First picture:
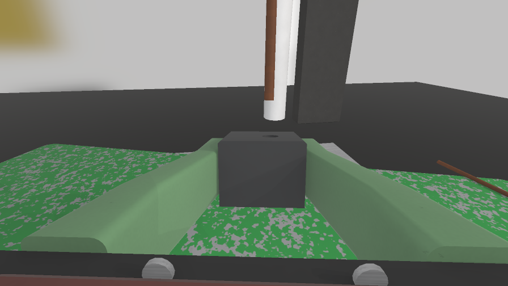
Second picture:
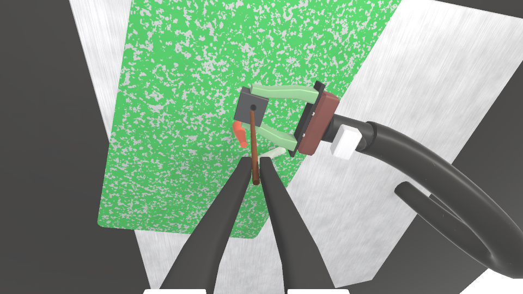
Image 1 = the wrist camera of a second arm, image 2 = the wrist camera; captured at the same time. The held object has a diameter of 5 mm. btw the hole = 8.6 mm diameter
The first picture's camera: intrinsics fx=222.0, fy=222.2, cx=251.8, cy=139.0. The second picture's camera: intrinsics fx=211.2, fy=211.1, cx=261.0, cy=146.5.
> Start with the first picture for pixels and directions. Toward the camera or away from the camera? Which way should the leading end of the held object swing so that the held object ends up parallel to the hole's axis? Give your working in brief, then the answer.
If it were straight, the held object would be seen about 91° from end-on
It's seen about 88° from end-on
Its tail end leans 91 - 88 = 3° toward the camera, so its leading end points away from the camera
So: Toward

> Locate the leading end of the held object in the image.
[269, 100]

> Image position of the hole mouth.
[270, 136]

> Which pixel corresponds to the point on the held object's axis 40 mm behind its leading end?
[271, 14]

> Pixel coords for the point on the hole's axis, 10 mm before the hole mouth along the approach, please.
[270, 116]

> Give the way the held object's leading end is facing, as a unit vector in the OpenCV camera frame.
[-0.01, 0.98, 0.21]

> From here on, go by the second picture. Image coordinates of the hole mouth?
[253, 107]

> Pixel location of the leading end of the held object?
[251, 112]

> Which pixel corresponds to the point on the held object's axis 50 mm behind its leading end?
[252, 128]

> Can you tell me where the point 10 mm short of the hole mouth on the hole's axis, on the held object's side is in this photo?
[253, 110]

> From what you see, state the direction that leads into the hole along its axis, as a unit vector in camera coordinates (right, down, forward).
[0.00, -0.47, 0.88]

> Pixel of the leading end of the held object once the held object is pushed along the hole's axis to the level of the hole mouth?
[252, 108]

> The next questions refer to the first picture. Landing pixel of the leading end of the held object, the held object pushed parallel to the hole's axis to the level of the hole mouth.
[268, 135]
